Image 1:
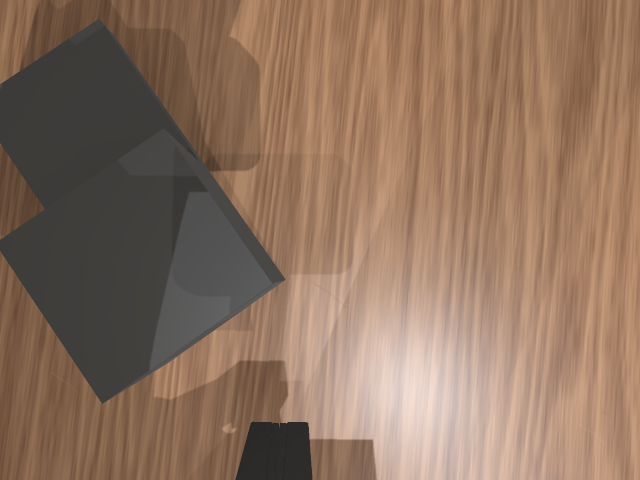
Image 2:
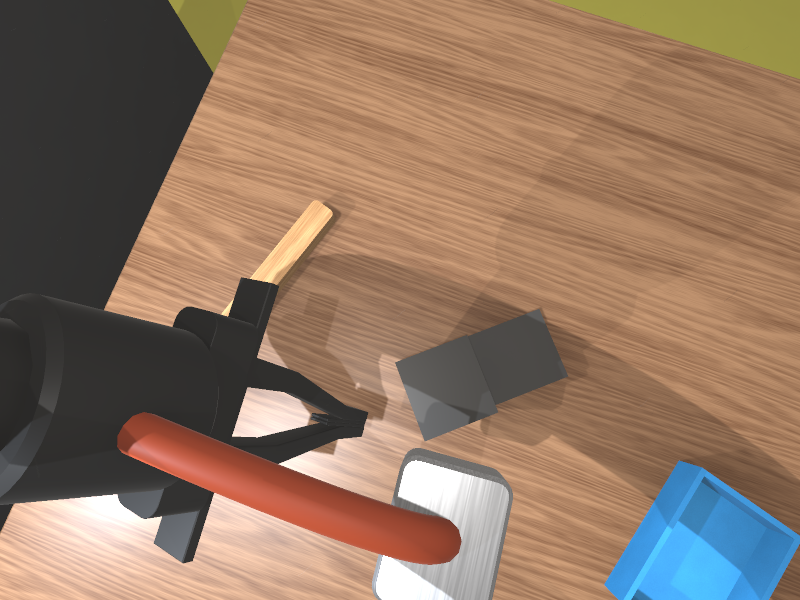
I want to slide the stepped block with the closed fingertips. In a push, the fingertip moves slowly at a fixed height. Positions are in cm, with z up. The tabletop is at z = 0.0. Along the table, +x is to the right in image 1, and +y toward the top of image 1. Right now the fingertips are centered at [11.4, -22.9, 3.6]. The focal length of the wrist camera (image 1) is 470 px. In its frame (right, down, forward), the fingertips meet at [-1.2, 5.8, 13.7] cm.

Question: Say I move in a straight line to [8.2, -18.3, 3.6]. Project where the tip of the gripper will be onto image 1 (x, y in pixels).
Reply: [172, 281]

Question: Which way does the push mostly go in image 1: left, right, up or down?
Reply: up

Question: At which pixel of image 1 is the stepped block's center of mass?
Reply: [146, 228]

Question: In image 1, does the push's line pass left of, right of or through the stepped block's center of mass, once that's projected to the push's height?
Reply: Through it

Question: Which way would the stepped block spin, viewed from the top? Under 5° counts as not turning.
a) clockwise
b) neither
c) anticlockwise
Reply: b
